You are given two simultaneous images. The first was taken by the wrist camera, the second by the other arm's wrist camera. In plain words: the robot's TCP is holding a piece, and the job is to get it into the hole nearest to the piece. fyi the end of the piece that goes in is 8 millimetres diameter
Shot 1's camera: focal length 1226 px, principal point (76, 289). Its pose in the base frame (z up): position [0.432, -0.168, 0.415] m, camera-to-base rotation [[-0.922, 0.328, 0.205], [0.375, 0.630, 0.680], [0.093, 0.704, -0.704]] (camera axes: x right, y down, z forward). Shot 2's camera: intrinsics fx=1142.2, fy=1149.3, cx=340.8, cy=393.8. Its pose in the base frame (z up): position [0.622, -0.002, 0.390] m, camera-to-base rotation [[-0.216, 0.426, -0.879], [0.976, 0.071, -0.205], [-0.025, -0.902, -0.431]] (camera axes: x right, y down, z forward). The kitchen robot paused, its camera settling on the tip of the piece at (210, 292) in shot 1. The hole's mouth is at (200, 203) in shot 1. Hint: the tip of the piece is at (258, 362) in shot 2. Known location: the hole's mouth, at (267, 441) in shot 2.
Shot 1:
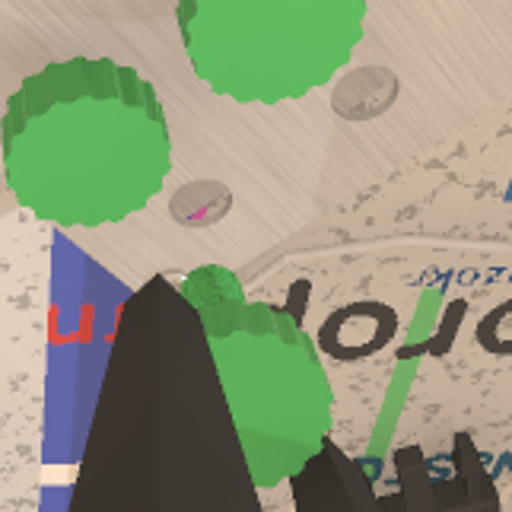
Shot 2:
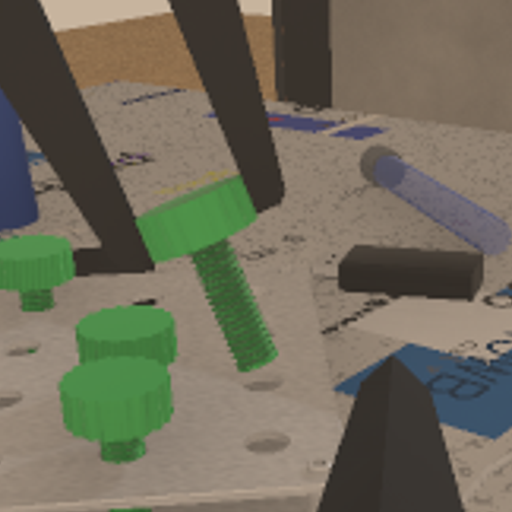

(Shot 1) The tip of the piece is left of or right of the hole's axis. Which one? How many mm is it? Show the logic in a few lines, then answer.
Leading end at (210, 292), hole at (200, 203)
Gap along the axis ≈ 16.3 mm
Pushed straight in, it lands at (189, 206)
Its miss has a component of 11.2 px left
Scale that way ≈ 7.49 px/mm
Offset = 11.2 / 7.49 = 1.5 mm
Answer: Left, 1.5 mm

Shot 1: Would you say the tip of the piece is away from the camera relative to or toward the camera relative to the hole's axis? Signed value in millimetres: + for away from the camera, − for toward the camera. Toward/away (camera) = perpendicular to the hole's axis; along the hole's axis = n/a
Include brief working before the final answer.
Shot 1: leading end at (210, 292), hole at (200, 203)
Shot 2: leading end at (258, 362), hole at (267, 441)
Let g be the gap along the axis, d the offset away from shot 1's camera, and s the offset to the right in shot 1
s ≈ -1.5 mm
In shot 1 it looks 11.0 mm out along the axis: 0.67 g + 0.74 d = 11.0
In shot 2 it looks 13.8 mm out along the axis: 0.89 g - 0.2 d + 0.42 s = 13.8
Solving: g = 16.2 mm, d = 0.2 mm
Answer: +0.2

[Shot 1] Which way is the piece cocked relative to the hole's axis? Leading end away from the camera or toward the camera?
Away
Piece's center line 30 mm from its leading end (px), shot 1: (239, 411)
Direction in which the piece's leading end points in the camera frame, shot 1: [0.00, -0.41, 0.91]
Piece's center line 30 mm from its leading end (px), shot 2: (189, 201)
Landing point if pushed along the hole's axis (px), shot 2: (263, 445)

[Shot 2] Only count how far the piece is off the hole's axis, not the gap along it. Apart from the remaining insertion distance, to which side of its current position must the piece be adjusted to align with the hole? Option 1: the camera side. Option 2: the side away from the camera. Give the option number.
2
